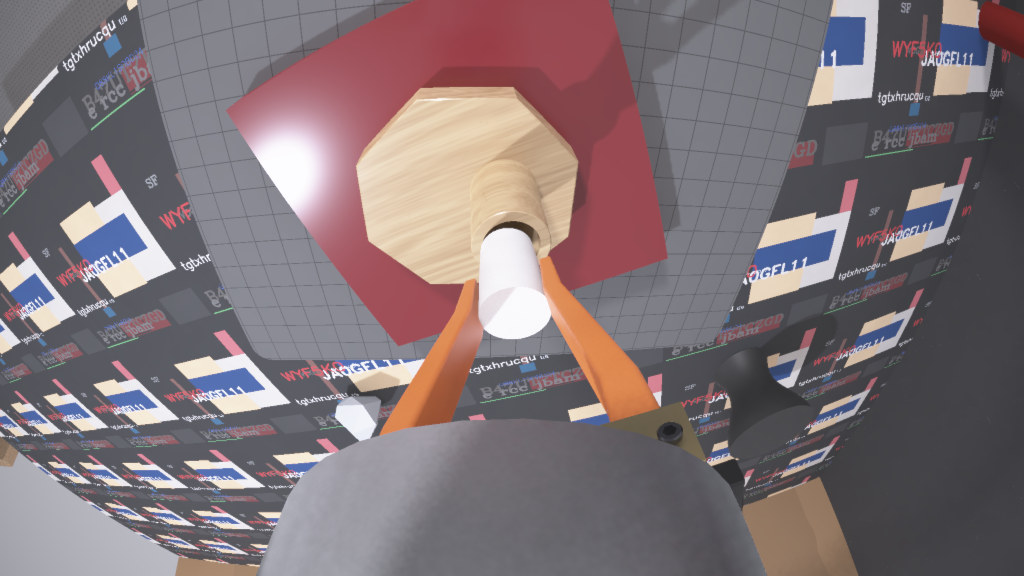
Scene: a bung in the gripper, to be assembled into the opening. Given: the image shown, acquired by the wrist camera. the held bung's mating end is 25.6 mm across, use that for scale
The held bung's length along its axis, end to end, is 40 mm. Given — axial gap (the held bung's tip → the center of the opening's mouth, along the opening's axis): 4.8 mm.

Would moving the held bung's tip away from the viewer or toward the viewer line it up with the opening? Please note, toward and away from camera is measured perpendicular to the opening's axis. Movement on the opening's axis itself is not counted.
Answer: Away
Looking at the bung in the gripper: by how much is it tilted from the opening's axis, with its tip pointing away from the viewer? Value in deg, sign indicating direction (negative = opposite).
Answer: 0.0
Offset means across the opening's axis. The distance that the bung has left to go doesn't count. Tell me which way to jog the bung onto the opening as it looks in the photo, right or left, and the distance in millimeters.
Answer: Right, 2.3 millimeters
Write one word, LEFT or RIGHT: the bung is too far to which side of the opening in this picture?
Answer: LEFT
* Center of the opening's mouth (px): (511, 245)
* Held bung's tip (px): (506, 250)
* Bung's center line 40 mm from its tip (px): (515, 314)
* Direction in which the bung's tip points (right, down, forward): [-0.08, -0.66, 0.75]
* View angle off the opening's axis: 36.1°
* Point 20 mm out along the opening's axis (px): (515, 273)
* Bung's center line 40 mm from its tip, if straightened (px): (515, 314)
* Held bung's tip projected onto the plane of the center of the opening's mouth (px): (506, 243)
